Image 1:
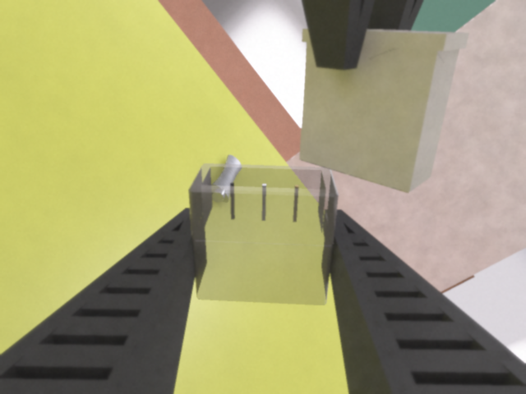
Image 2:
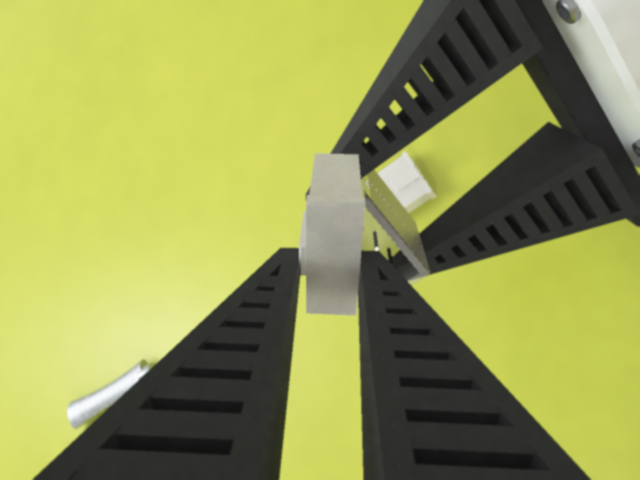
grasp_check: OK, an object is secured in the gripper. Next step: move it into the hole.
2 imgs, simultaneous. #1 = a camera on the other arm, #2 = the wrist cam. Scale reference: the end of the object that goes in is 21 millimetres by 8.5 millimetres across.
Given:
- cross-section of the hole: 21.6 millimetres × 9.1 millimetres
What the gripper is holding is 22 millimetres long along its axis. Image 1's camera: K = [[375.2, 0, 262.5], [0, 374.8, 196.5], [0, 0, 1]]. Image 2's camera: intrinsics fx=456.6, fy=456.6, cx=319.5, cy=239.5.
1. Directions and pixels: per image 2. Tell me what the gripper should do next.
Turn the object 40° counterclockwise, as seen from its tail end. Shift the object 9 mm right and 15 mm to the far side. Then slide it straight in.

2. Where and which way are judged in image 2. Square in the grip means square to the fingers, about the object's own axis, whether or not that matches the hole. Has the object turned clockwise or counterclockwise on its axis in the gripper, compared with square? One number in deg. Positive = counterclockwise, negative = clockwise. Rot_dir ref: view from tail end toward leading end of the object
0

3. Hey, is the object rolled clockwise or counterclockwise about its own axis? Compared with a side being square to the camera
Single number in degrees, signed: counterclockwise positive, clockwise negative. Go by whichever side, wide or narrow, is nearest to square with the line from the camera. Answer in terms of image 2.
-1
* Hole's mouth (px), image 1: (264,177)
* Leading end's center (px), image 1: (361,169)
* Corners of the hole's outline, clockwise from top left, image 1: (210,166), (321,170), (326,189), (201,185)
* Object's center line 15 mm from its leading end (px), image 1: (373,81)
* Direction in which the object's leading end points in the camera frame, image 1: [-0.01, 0.90, 0.43]
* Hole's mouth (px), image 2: (377,252)
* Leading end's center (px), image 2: (334,201)
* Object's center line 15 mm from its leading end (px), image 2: (333,239)
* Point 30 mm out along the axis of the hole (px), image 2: (389,347)
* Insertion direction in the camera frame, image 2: [0.04, -0.52, 0.85]
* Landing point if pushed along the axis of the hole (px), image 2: (334,196)
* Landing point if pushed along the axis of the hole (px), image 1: (359,182)

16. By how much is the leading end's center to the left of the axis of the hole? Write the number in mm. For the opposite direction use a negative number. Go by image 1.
-17

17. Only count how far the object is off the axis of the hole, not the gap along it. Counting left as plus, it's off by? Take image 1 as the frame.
-17 mm
